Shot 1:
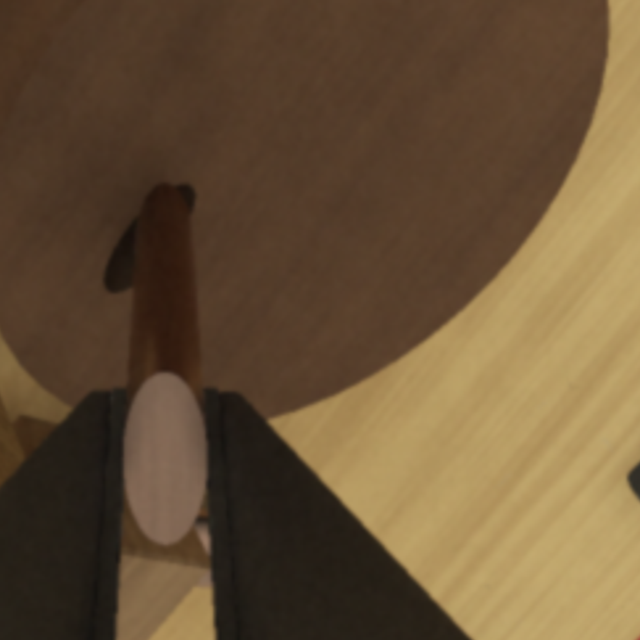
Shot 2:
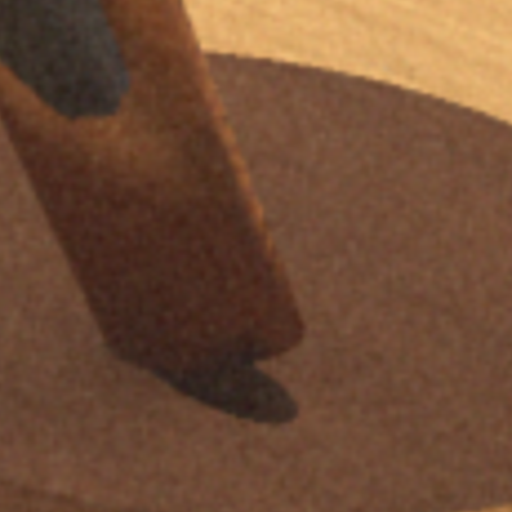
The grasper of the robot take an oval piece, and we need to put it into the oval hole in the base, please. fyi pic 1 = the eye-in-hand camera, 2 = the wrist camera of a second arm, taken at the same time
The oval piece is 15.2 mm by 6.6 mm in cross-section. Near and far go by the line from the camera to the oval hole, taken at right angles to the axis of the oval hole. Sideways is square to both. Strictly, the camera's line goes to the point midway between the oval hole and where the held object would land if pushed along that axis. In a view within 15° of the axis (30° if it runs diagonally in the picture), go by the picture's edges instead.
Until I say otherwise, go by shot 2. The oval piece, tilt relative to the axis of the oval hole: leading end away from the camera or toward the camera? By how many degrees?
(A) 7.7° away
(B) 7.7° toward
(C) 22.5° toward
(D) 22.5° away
D
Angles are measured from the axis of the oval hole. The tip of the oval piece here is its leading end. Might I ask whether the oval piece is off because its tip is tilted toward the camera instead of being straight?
No
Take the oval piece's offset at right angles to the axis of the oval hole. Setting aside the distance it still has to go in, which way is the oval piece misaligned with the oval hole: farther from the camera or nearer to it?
Farther
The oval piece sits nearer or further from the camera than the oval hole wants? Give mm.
Further, 0.8 mm.
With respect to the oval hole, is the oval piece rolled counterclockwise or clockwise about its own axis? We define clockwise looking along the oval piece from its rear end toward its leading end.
Counterclockwise
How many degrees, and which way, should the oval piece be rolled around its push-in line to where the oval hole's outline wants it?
33.8° clockwise.
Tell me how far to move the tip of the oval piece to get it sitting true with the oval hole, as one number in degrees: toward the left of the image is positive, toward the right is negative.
19.8°
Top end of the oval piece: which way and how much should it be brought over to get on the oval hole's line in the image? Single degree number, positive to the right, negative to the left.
19.8°
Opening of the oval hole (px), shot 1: (149, 239)
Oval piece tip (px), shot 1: (164, 246)
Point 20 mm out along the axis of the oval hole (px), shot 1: (229, 365)
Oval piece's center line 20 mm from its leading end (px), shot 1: (164, 336)
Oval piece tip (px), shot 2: (204, 336)
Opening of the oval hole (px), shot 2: (211, 375)
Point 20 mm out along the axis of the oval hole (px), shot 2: (241, 123)
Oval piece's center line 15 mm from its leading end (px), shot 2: (145, 197)
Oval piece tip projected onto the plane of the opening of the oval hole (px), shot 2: (201, 368)
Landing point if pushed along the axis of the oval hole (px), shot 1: (154, 231)
